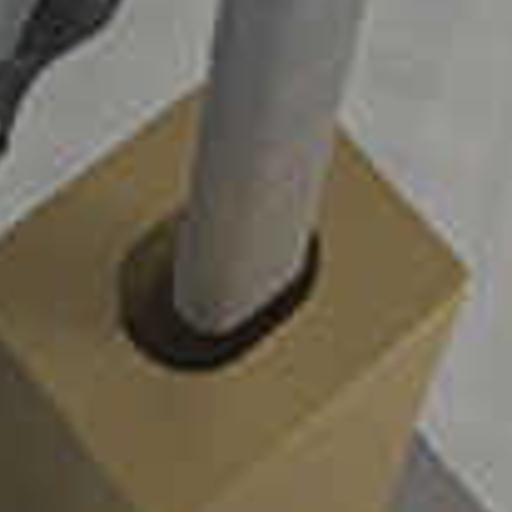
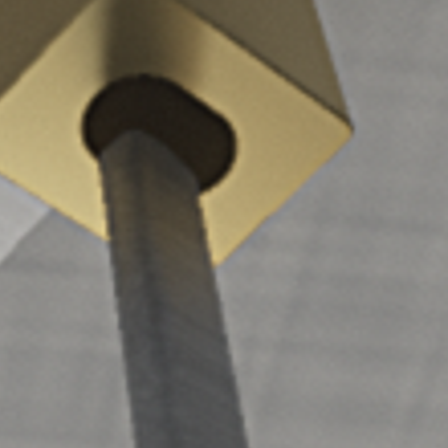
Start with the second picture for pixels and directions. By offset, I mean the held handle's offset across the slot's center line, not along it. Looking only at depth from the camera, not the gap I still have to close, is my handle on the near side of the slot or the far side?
It's on the far side.
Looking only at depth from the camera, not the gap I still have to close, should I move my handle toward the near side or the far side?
Toward the near side.
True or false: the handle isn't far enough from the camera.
False
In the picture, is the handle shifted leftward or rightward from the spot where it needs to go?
It's shifted leftward.
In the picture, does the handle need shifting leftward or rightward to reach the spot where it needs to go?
It needs shifting rightward.
